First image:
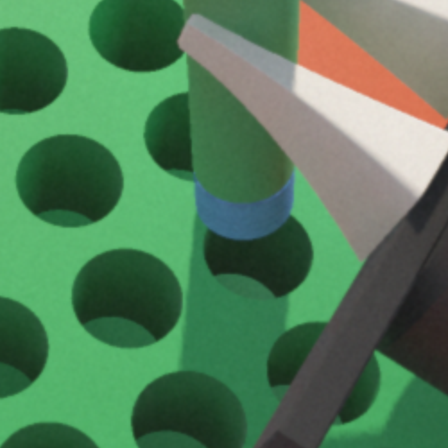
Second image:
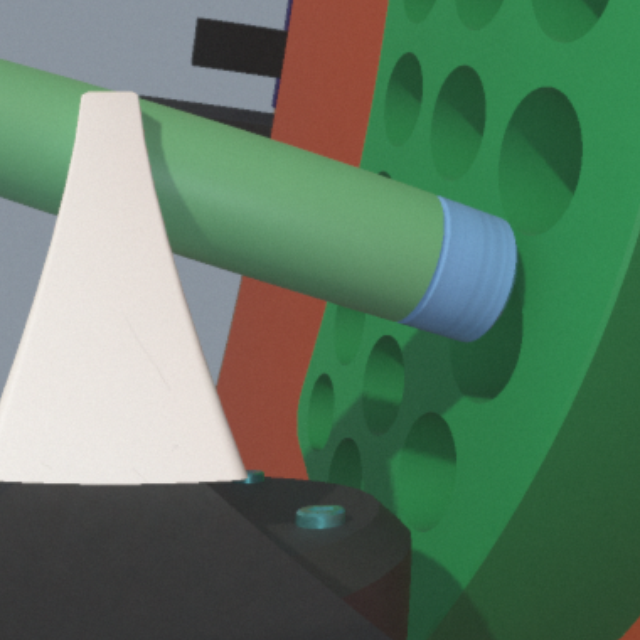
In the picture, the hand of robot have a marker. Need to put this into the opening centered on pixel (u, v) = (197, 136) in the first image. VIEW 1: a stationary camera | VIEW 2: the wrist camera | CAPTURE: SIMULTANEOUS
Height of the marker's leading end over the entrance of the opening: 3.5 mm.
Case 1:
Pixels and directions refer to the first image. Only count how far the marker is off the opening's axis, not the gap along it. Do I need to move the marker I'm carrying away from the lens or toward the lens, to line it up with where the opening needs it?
I need to move it away from the lens.
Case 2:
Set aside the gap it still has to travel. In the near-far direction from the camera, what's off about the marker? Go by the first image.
It's too near the camera.
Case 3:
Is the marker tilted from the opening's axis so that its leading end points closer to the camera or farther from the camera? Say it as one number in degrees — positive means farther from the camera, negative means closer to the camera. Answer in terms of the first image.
-2
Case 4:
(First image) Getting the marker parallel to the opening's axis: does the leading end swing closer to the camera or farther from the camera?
farther
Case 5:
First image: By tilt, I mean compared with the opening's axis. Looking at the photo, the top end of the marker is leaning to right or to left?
left
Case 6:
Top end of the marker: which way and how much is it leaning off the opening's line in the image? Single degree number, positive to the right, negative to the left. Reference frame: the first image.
-11°
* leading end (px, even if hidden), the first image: (244, 201)
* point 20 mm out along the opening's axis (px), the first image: (212, 77)
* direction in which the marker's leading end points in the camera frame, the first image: [0.15, 0.49, 0.86]
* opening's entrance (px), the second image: (536, 160)
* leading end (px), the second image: (485, 281)
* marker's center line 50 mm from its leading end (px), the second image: (154, 175)
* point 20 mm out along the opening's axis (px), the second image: (415, 138)
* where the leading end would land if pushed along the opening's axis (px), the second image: (504, 283)
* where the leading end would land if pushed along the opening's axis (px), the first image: (241, 210)
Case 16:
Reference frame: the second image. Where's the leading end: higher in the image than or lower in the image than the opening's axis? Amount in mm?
lower, 17.7 mm
